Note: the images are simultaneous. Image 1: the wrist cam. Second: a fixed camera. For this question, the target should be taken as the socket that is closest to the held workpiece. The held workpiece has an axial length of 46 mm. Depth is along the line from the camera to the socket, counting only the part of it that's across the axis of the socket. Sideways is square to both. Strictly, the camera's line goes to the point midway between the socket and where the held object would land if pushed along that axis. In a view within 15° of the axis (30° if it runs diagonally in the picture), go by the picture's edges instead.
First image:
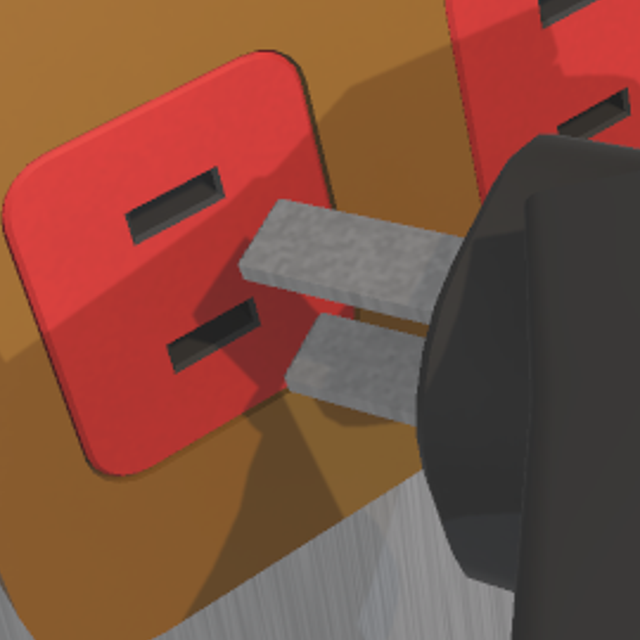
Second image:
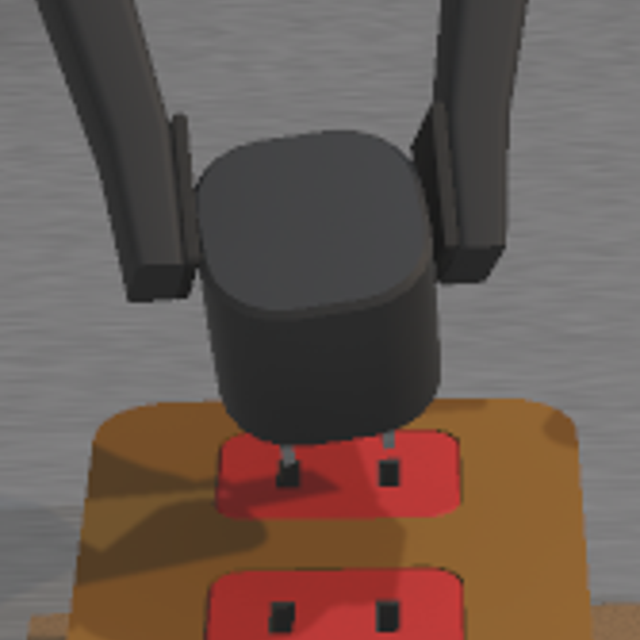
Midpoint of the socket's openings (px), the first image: [195, 271]
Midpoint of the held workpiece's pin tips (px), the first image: [280, 295]
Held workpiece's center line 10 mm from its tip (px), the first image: [403, 325]
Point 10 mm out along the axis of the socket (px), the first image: [260, 340]
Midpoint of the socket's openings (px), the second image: [338, 473]
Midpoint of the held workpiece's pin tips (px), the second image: [335, 437]
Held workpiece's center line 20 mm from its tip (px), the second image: [325, 346]
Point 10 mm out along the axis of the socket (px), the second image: [335, 402]
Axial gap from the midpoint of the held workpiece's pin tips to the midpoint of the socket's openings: 7 mm
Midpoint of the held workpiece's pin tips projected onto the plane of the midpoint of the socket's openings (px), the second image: [337, 485]
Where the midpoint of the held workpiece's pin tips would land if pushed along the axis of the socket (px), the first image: [235, 251]
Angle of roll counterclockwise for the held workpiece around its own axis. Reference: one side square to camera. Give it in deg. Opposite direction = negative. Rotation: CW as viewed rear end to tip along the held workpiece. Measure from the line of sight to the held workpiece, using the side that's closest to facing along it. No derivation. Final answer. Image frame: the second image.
4
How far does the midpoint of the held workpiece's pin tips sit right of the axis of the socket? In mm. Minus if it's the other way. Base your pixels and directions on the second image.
0
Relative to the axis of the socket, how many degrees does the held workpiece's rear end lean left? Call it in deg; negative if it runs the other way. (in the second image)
2
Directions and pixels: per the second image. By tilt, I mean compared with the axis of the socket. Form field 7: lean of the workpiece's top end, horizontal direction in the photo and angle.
Left, 2°
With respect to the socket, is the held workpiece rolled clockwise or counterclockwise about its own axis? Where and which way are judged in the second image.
Counterclockwise
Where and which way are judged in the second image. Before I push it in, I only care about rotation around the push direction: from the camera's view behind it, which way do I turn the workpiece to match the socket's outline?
Clockwise
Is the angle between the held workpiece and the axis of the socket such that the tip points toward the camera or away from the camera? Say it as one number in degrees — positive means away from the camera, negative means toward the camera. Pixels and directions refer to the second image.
30
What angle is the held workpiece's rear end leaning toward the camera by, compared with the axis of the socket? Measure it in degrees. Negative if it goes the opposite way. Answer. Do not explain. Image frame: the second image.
30
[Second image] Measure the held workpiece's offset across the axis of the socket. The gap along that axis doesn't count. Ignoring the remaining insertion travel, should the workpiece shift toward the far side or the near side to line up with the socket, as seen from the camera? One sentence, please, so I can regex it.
It should shift toward the far side.
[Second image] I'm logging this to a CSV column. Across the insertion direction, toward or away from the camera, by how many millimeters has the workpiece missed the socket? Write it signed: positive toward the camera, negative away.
3
